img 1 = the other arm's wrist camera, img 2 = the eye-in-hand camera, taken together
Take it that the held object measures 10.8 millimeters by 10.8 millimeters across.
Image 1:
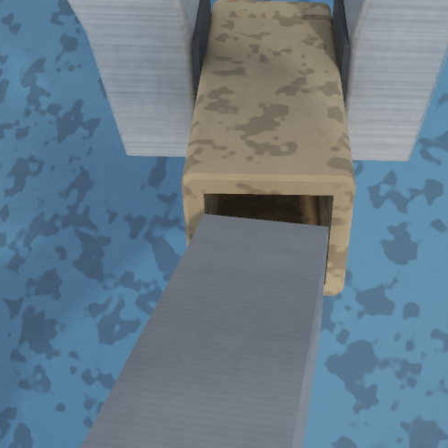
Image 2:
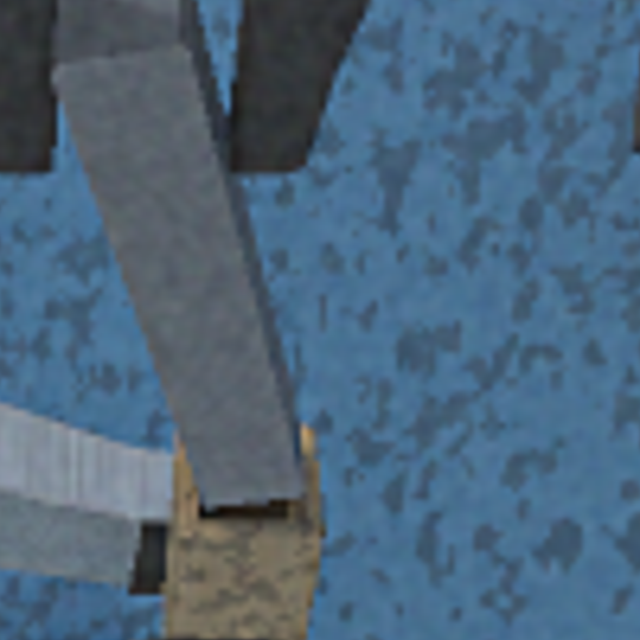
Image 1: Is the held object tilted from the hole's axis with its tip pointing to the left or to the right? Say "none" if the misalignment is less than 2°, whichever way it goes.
Right
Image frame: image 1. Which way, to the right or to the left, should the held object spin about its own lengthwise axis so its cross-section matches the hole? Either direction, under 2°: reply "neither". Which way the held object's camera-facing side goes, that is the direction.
neither
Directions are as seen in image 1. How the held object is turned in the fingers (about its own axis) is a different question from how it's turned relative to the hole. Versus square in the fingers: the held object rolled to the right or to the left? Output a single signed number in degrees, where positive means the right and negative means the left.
-1
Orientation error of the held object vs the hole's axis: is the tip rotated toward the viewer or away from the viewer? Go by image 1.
Away
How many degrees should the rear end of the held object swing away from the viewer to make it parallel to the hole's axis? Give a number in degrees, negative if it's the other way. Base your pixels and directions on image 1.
13
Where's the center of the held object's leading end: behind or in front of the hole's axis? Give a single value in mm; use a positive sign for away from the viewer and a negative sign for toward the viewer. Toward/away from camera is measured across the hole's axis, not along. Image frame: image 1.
0.0
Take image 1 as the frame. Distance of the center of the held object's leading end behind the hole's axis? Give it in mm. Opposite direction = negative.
0.0
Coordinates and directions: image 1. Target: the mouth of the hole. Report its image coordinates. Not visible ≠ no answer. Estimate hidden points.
(268, 242)
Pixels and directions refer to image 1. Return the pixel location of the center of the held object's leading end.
(265, 269)
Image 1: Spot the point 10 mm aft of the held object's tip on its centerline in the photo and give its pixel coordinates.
(244, 339)
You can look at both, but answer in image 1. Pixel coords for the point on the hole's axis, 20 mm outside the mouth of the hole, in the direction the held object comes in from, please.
(264, 434)
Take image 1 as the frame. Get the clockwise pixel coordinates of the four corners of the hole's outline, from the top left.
(203, 193), (333, 195), (325, 285), (209, 283)
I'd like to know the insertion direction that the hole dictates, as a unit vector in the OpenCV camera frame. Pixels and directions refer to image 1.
[-0.03, -0.63, 0.78]
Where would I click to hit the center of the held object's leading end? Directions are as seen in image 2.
(252, 460)
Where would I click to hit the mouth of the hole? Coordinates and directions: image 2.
(249, 479)
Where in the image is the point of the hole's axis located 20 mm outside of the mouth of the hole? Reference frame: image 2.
(264, 361)
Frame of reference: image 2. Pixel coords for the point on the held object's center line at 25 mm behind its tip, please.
(216, 341)
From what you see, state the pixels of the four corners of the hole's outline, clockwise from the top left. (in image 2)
(194, 437), (299, 437), (307, 522), (199, 522)
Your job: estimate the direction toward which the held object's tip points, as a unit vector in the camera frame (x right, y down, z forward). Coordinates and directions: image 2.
[0.22, 0.49, 0.84]
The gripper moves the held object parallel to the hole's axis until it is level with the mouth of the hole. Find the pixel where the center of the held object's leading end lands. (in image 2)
(249, 480)
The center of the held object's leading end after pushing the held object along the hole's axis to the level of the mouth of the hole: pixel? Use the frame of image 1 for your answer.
(266, 241)
